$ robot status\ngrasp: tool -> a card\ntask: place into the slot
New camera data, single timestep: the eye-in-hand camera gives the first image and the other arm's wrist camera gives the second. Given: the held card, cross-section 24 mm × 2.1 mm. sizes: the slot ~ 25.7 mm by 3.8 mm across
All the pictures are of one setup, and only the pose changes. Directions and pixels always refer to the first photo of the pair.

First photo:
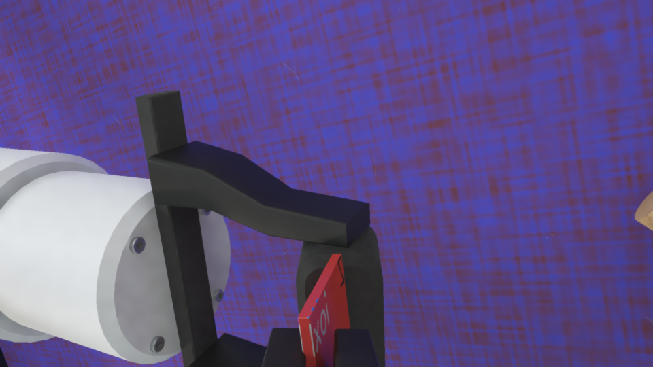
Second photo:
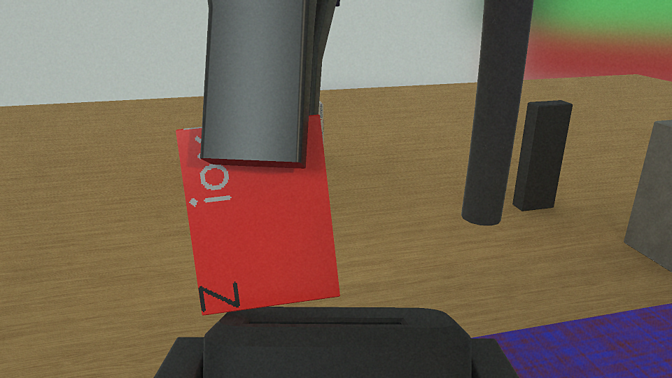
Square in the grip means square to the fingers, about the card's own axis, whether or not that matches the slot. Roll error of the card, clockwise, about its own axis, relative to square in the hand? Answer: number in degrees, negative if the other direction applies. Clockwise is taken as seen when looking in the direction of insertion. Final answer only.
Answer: -9
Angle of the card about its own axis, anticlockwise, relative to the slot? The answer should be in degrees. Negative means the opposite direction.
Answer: 4
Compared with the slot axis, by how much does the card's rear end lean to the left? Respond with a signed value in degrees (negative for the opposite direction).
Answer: 9
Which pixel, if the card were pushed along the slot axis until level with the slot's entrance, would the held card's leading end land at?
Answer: (342, 297)

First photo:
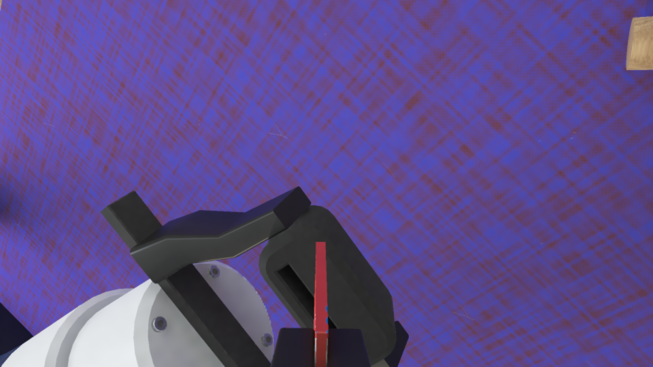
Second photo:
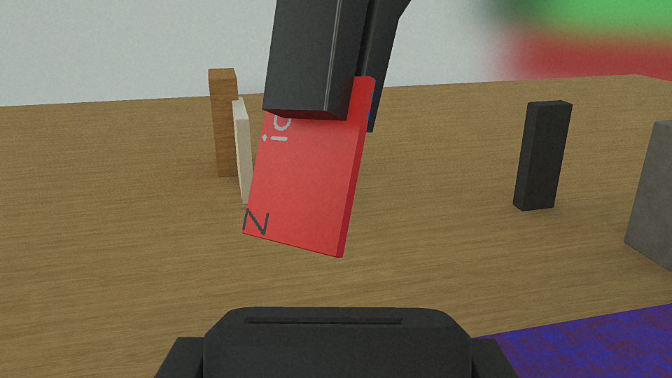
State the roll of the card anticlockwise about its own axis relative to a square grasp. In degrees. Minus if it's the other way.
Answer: 0
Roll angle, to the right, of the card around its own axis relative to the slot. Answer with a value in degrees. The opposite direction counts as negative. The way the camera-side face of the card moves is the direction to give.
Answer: 38
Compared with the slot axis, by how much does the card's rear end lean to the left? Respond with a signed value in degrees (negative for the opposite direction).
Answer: -8
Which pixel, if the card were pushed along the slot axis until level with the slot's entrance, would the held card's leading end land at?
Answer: (324, 267)

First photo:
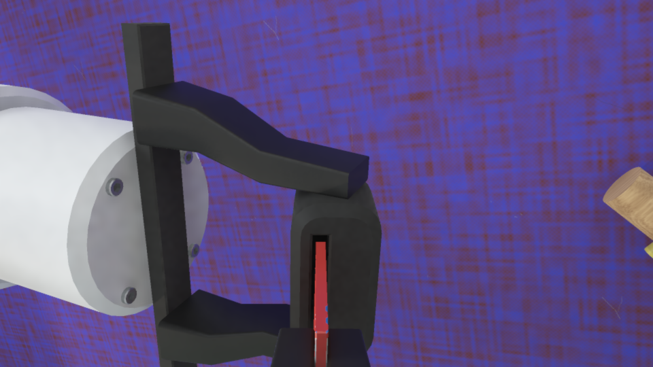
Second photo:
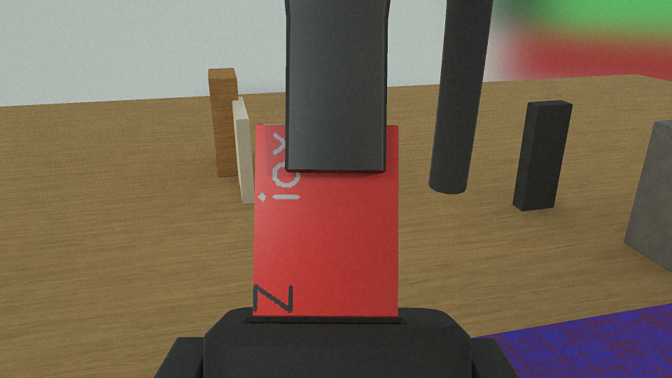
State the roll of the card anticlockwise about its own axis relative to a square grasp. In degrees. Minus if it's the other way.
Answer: 0
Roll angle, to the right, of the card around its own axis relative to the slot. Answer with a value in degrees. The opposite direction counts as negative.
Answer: 0
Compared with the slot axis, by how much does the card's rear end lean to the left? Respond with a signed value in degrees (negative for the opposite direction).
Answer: 0
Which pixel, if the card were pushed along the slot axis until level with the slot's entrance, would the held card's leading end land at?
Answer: (319, 285)
